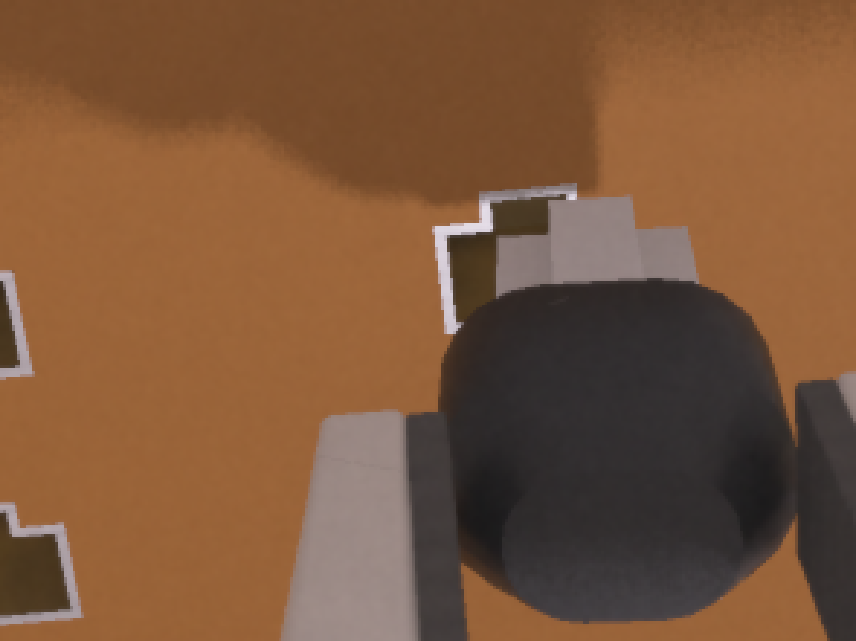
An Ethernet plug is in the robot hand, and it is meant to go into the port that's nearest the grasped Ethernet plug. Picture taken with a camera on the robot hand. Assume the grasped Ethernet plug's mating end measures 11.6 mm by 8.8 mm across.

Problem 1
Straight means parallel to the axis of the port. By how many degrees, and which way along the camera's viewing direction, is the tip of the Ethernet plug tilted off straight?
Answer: 3.6° away from the camera

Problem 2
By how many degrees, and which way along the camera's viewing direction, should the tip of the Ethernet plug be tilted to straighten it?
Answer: 3.6° toward the camera

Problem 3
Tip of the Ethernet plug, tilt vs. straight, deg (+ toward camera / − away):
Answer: -3.6°

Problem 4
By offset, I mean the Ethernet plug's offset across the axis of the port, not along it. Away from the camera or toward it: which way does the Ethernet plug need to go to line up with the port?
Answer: away

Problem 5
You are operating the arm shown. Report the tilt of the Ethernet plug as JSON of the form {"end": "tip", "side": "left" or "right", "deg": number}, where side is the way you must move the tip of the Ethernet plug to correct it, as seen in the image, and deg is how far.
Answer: {"end": "tip", "side": "left", "deg": 2.8}

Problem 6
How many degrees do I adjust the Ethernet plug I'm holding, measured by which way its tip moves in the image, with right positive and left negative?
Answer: -2.8°

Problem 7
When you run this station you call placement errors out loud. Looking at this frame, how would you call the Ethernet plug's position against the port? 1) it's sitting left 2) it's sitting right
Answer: 2

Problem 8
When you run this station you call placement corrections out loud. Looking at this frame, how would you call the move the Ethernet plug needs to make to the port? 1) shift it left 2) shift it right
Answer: 1
